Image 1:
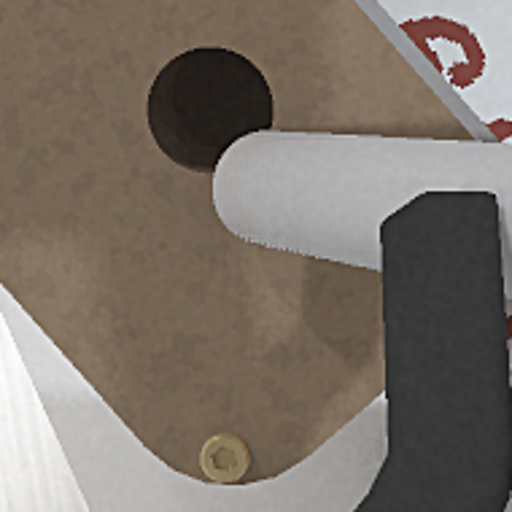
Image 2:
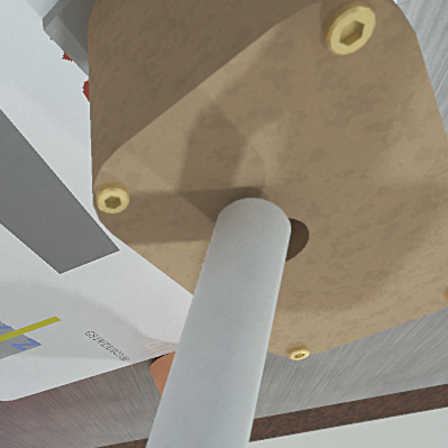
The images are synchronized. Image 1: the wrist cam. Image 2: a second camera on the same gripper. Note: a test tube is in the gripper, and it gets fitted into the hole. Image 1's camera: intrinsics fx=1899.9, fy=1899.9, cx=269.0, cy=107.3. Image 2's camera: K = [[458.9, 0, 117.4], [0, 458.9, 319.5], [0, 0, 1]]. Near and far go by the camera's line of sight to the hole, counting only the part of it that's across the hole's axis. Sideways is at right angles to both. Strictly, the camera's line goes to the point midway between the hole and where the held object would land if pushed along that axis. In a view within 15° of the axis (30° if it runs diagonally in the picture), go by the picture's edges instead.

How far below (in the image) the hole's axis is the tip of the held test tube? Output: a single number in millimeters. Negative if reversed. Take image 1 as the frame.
7.5
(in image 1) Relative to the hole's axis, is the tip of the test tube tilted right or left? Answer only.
left
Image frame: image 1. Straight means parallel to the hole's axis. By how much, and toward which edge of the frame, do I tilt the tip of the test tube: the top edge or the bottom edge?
2° toward the top edge
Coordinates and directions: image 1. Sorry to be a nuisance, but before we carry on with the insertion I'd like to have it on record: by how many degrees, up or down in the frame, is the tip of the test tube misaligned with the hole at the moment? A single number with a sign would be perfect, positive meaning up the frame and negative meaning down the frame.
-2°
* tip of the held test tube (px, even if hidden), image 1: x=263, y=187
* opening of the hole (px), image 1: x=210, y=110
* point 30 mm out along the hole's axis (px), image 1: x=190, y=130
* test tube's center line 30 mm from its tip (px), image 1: x=387, y=203
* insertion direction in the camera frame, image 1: [0.02, -0.05, 1.00]
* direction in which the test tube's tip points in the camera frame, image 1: [-0.35, -0.01, 0.94]
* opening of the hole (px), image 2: x=271, y=244
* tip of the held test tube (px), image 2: x=253, y=222
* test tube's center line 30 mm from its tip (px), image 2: x=209, y=395
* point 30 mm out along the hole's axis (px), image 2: x=322, y=408
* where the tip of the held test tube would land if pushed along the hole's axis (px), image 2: x=251, y=213
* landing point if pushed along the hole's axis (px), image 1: x=263, y=185
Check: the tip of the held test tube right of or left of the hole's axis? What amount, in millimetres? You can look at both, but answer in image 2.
left, 1.6 mm
